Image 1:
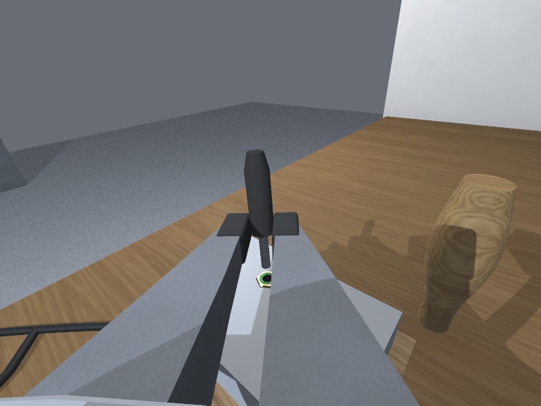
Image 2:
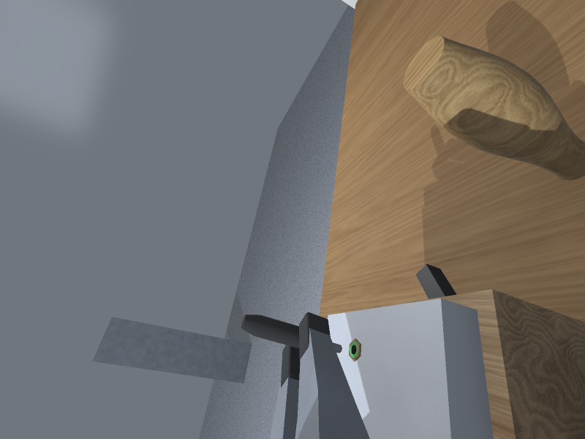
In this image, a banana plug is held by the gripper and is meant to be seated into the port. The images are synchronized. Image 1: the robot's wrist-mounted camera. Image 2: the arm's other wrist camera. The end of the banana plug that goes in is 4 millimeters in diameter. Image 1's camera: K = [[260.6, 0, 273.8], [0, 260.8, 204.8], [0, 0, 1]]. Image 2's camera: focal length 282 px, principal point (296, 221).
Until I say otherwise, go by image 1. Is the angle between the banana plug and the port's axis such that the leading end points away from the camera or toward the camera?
toward
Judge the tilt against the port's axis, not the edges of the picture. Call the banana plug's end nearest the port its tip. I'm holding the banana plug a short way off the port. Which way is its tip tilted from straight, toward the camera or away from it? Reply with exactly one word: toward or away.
toward
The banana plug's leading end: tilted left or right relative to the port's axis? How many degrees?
right, 1 degree
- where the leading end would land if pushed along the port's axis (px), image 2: (354, 352)
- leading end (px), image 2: (340, 349)
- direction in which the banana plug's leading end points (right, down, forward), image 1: [0.07, 0.92, 0.39]
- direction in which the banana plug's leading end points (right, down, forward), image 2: [0.92, 0.34, 0.20]
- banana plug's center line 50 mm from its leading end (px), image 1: (255, 155)
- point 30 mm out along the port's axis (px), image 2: (302, 338)
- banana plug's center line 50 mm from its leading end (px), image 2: (246, 322)
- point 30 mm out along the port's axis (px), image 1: (263, 225)
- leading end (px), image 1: (266, 266)
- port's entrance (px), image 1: (267, 278)
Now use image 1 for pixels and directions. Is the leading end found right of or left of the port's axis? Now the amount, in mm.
left, 0.2 mm
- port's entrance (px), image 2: (353, 349)
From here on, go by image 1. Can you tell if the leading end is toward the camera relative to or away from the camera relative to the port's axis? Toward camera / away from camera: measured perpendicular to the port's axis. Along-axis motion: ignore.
toward
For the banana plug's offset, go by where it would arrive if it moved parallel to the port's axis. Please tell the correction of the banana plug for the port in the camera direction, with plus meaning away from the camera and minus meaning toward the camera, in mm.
+1.5 mm
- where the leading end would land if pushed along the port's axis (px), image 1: (267, 280)
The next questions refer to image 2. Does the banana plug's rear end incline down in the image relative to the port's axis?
no
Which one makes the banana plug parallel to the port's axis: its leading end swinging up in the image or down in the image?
up
